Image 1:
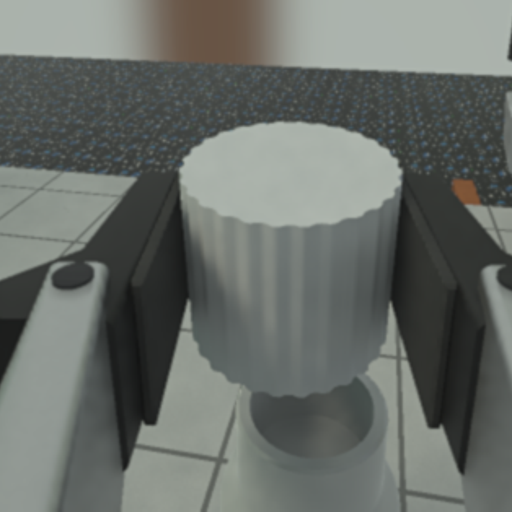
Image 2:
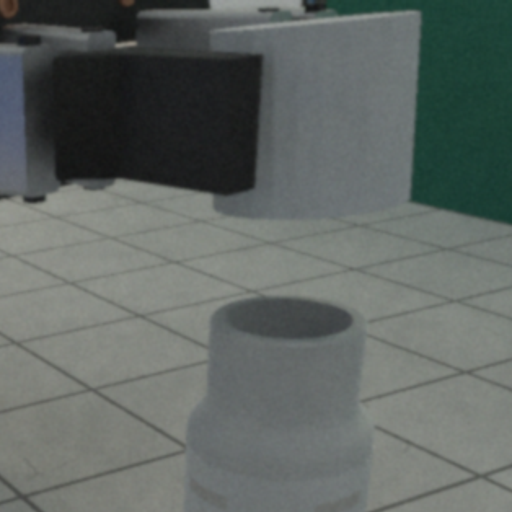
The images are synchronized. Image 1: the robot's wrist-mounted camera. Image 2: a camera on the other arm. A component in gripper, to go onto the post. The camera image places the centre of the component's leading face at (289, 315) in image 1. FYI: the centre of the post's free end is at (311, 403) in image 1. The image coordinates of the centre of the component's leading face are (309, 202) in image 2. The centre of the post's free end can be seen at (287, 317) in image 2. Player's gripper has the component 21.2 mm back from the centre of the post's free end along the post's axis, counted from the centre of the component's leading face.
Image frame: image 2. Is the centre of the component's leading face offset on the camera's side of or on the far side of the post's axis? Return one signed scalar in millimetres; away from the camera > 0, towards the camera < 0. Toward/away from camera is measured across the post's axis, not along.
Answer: 4.1

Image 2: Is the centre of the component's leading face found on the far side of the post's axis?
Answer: Yes

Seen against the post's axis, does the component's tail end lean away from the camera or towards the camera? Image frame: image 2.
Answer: Away

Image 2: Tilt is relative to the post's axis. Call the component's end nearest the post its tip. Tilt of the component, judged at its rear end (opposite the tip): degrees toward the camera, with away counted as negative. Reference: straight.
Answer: -3.1°

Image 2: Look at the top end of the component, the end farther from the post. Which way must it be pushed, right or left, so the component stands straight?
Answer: Right
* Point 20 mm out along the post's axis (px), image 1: (313, 318)
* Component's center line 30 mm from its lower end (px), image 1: (290, 170)
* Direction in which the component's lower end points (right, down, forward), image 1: [0.01, 0.92, 0.39]
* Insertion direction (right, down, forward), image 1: [0.00, 0.95, 0.32]
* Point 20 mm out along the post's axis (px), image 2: (295, 213)
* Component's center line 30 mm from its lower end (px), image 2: (312, 27)
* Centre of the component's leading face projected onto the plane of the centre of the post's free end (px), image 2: (299, 311)
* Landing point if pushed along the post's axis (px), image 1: (288, 406)
